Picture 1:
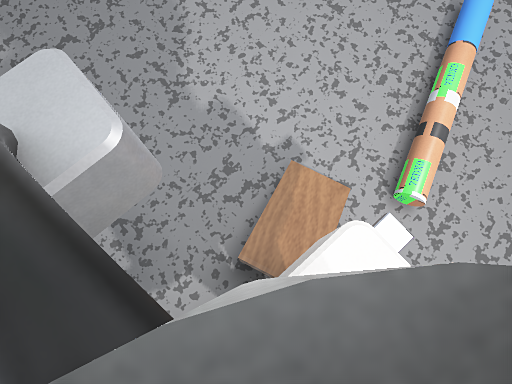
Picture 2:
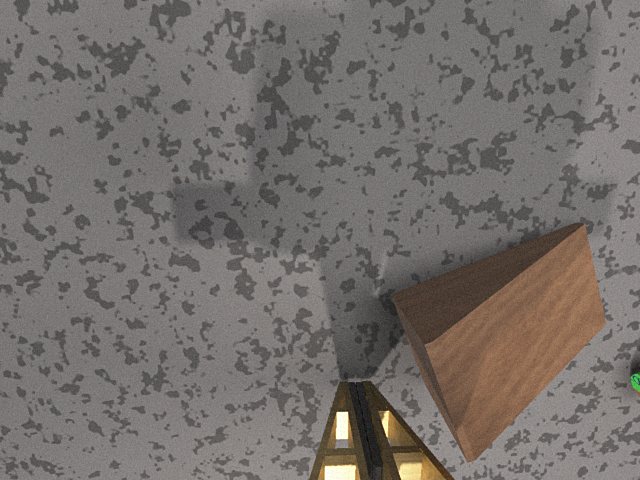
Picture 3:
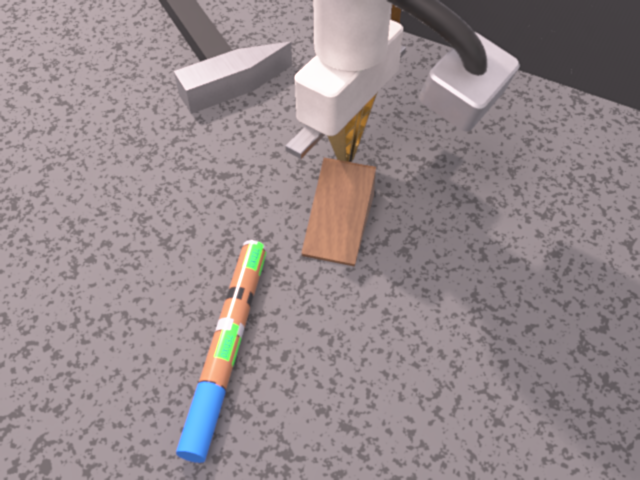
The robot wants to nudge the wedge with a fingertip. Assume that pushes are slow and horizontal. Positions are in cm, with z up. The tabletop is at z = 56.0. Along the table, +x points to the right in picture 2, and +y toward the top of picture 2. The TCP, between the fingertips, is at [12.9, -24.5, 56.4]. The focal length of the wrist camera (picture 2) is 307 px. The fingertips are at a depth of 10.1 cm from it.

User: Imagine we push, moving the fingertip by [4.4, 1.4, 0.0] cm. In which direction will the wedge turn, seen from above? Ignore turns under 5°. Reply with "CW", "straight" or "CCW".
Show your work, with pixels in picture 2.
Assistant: The push goes from [354, 388] to [492, 347].
In picture 2, it goes mostly right.
The center of mass is at [490, 332]. Projected to the push's height, it's at [479, 322].
The push's line passes below the center of mass.
Pushing right, below the center of mass, turns it counterclockwise.
Answer: CCW
